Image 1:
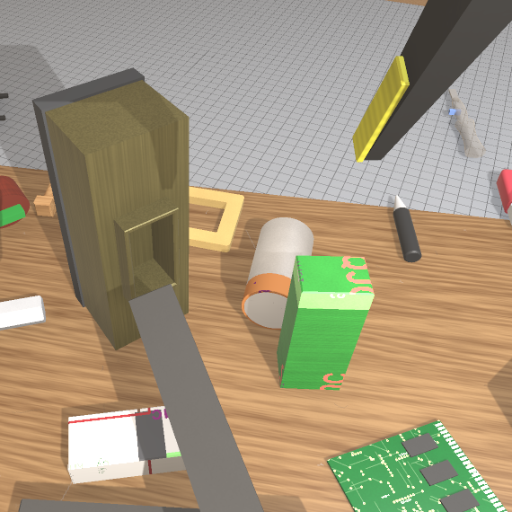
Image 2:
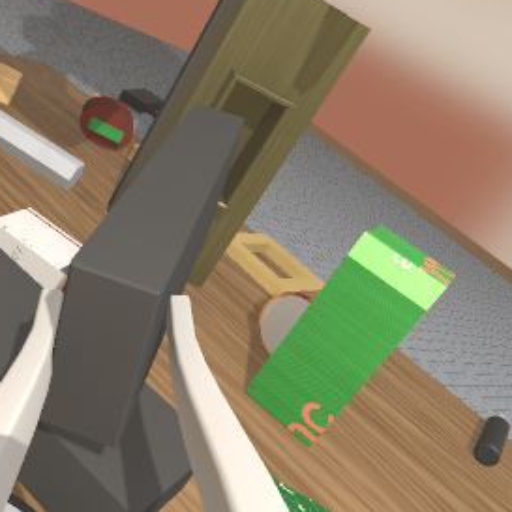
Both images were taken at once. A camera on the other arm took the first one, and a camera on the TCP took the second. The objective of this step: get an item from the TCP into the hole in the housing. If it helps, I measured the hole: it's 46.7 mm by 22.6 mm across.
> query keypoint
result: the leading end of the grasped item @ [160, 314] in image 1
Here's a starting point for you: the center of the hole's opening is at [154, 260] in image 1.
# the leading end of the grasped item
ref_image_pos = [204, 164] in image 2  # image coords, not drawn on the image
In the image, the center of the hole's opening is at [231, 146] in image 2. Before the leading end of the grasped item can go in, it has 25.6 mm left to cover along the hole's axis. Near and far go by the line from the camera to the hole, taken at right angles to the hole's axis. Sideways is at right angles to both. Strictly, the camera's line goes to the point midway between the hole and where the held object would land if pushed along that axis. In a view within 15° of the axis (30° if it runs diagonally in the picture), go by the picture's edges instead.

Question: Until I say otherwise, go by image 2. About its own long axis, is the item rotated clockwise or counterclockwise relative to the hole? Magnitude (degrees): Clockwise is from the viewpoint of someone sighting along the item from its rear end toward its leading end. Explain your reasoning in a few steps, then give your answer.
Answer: Across its leading end, its midline runs from [181, 157] to [226, 171]
Matched to the hole, that would run from [183, 152] to [224, 177]
So it's rolled about 14° counterclockwise
Final answer: Counterclockwise, 14 degrees
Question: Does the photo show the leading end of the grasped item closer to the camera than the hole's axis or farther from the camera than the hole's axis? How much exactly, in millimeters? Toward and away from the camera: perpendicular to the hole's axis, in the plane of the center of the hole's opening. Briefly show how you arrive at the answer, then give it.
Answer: Image 2: leading end at [204, 164], hole at [231, 146]
Image 1: leading end at [160, 314], hole at [154, 260]
Let g be the gap along the axis, d the offset away from image 2's camera, and s the offset to the right in image 2
s ≈ -12.1 mm
In image 2 it looks 2.0 mm out along the axis: 0.34 g + 0.94 d + 0.06 s = 2.0
In image 1 it looks 19.9 mm out along the axis: 0.79 g + 0.55 d - 0.25 s = 19.9
Solving: g = 25.9 mm, d = -6.5 mm
Final answer: Closer, 6.5 mm
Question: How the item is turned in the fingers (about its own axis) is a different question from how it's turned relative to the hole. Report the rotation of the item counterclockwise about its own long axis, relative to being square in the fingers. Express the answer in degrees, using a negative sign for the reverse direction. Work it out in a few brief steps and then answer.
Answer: Across its leading end, its midline runs from [181, 157] to [226, 171]
Square in the fingers, that would run from [180, 161] to [227, 168]
So it's rolled about 10° clockwise
Final answer: -10
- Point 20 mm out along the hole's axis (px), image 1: [177, 287]
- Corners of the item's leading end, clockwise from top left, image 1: [130, 300], [169, 283], [187, 327], [153, 341]
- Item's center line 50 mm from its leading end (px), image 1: [200, 419]
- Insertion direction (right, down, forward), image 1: [-0.53, -0.59, 0.61]
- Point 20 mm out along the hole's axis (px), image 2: [238, 163]
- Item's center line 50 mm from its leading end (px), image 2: [174, 217]
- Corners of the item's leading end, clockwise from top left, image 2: [196, 105], [243, 119], [211, 220], [168, 206]
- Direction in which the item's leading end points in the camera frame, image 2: [0.30, -0.43, 0.85]
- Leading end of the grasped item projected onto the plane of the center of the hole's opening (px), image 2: [197, 143]
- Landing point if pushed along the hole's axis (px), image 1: [132, 278]
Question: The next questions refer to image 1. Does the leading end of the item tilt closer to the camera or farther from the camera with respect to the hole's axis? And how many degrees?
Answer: Closer, 1 degree
